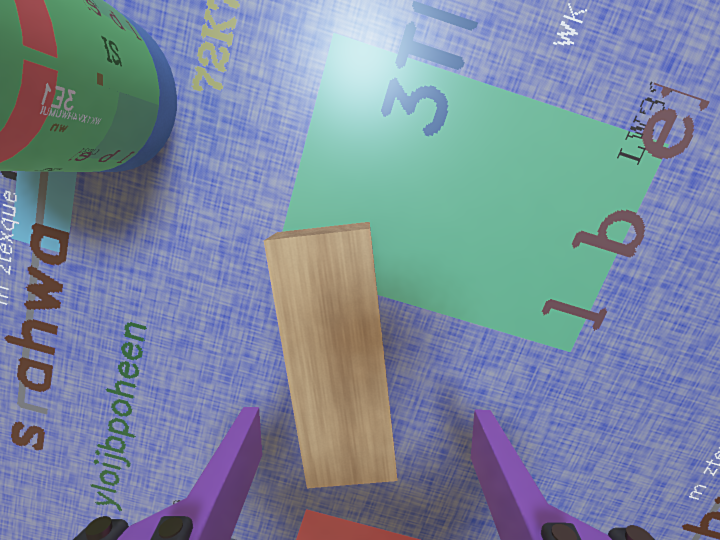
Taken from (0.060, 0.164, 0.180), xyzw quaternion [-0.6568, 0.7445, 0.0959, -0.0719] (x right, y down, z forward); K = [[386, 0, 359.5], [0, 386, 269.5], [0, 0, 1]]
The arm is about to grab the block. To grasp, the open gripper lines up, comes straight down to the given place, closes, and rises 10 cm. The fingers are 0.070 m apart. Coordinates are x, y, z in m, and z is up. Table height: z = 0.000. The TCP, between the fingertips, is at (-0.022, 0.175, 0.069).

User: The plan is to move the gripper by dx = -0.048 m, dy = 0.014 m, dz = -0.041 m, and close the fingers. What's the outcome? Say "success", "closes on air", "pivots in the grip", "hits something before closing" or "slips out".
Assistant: closes on air
